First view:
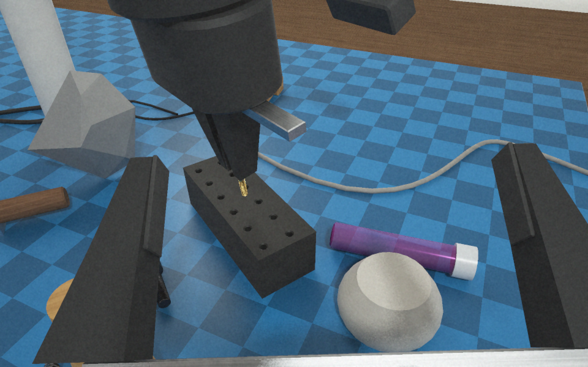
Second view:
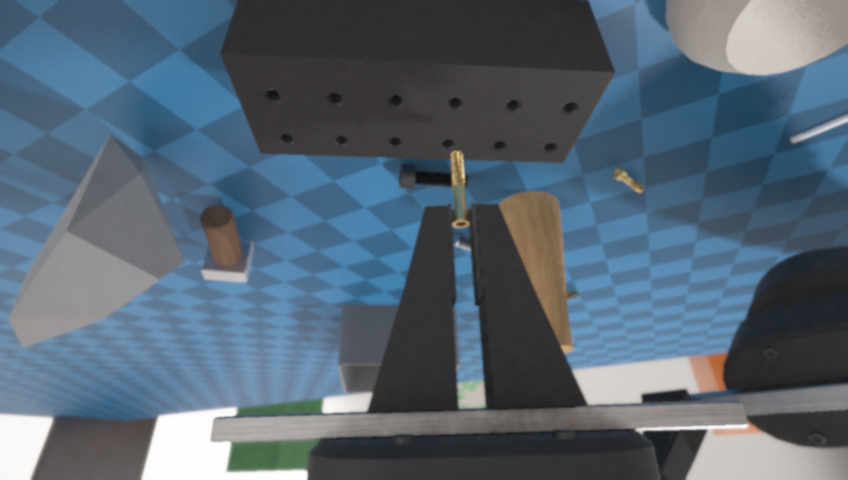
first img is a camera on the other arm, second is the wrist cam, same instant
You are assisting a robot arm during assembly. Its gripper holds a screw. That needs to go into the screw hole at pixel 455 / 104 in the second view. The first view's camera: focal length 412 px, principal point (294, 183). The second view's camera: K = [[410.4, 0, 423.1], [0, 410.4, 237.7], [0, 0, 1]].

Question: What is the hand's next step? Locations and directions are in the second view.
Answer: Tilt the screw's rear end 6 degrees nearer to the camera, pivoting on its leading end. Move the screw 1 mm to the right and 10 mm nearer to the camera. Then guide it straight in.
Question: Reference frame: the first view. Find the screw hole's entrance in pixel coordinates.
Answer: (258, 201)
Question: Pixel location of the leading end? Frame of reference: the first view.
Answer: (245, 194)
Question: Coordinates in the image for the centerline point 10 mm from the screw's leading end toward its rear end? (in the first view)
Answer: (242, 182)
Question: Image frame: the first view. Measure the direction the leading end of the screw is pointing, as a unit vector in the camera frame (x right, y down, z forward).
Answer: [0.10, 0.75, 0.65]
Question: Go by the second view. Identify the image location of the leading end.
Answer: (456, 153)
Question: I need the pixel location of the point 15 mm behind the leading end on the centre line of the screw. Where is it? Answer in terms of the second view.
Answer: (459, 193)
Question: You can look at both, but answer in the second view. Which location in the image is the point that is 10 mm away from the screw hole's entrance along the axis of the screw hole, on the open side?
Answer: (457, 127)
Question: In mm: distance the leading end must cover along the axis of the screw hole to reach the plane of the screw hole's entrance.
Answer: 12 mm
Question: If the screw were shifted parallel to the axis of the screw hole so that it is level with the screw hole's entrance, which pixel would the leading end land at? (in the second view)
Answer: (454, 127)
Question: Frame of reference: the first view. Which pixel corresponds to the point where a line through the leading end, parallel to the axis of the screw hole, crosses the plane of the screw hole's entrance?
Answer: (246, 207)
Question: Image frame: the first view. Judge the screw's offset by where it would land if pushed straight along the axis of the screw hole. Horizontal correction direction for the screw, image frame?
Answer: right
